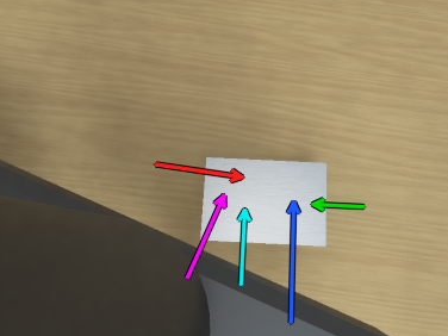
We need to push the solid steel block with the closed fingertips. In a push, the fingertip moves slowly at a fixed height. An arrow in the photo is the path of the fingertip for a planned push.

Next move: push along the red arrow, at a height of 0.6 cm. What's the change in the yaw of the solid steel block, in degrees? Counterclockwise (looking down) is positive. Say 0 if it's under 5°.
-21

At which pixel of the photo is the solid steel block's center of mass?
[263, 203]

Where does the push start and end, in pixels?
From [156, 164] to [241, 177]
